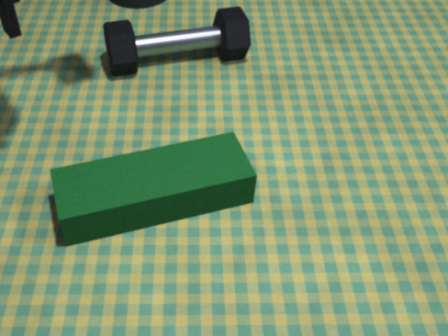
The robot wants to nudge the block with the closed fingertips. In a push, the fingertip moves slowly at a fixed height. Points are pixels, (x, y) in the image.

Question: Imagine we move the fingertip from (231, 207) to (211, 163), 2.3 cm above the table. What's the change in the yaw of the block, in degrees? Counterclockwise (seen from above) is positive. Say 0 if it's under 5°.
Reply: 25

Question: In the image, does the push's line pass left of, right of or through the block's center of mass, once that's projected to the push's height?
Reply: Right of it

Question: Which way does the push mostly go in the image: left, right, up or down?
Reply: up
